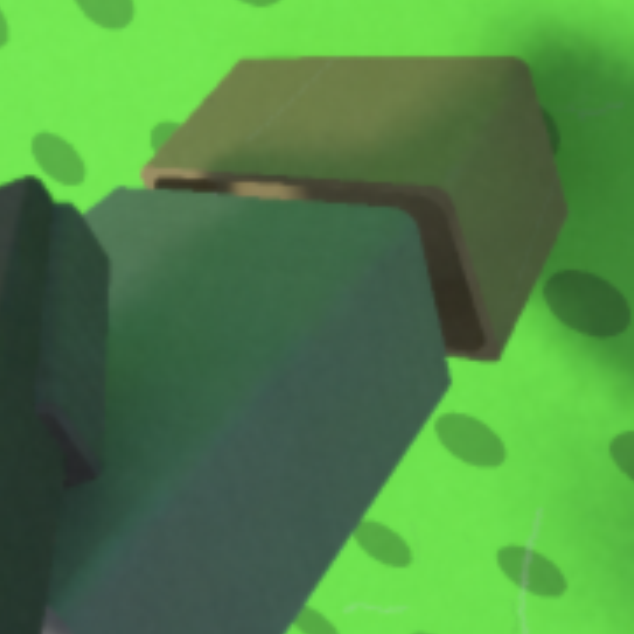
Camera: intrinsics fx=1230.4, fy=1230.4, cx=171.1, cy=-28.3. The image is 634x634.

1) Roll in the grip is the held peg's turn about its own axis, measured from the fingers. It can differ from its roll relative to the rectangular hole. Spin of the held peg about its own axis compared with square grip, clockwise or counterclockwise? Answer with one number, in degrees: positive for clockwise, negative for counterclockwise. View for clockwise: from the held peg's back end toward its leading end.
0

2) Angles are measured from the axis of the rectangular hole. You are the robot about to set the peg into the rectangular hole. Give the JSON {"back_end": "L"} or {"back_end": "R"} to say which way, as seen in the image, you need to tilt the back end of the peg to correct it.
{"back_end": "R"}

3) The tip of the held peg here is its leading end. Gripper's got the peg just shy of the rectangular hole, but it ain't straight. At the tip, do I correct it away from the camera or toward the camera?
Toward

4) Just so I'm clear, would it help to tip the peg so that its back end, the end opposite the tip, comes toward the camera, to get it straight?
No

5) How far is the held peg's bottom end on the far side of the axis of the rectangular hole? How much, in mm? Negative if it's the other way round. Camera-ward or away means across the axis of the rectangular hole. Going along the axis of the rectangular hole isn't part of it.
-8.7

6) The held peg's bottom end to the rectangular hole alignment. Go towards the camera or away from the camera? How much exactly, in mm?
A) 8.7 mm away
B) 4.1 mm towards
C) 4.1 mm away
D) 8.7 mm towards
A

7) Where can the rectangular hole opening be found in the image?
(309, 259)

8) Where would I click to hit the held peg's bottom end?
(268, 283)

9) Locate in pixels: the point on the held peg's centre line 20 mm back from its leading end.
(154, 403)

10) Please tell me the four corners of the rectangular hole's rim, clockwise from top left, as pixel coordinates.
(147, 175), (439, 196), (490, 354), (204, 310)

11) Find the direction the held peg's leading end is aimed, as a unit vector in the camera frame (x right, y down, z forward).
[0.57, -0.34, 0.75]

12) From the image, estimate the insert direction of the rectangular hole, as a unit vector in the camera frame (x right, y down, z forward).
[0.52, -0.49, 0.70]

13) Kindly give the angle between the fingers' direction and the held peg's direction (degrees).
36

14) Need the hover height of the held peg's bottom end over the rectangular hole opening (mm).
12.4

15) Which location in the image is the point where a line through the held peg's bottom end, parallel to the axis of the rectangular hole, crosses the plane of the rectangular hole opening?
(322, 206)

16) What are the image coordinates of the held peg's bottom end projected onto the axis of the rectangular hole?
(257, 336)

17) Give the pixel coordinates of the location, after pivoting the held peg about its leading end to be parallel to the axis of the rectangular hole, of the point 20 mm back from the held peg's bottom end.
(165, 431)
